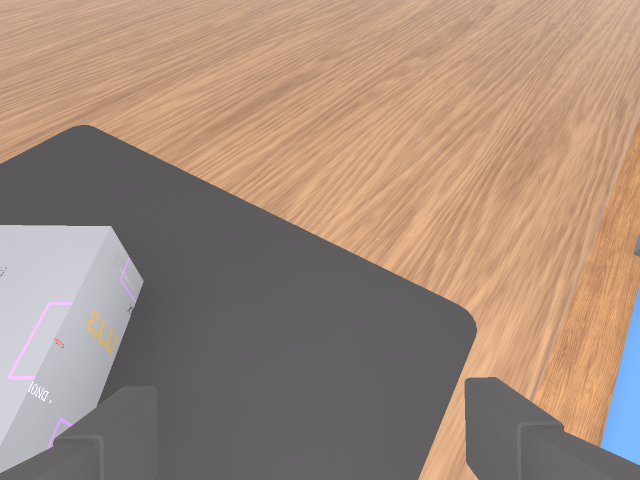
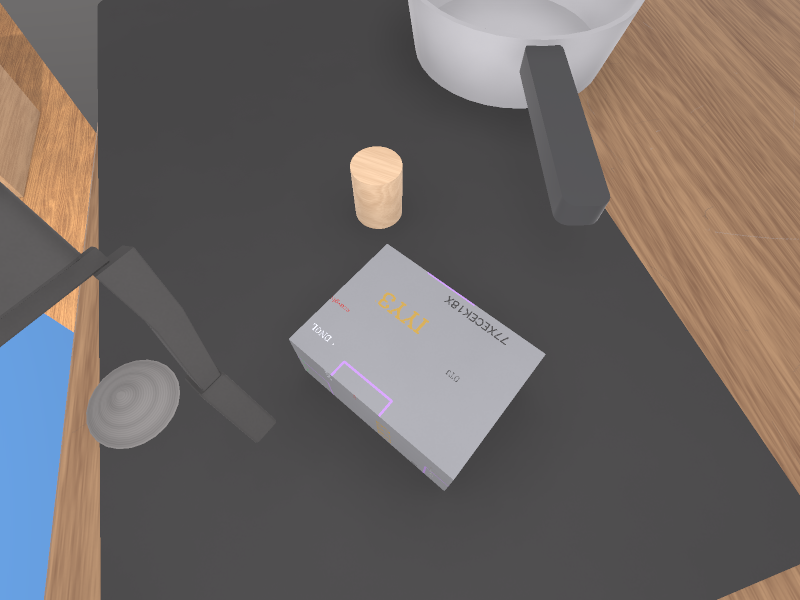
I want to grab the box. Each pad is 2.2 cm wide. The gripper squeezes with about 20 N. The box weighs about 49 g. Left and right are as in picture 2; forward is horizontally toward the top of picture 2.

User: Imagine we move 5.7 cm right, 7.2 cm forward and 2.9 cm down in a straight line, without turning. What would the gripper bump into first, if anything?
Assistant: The box
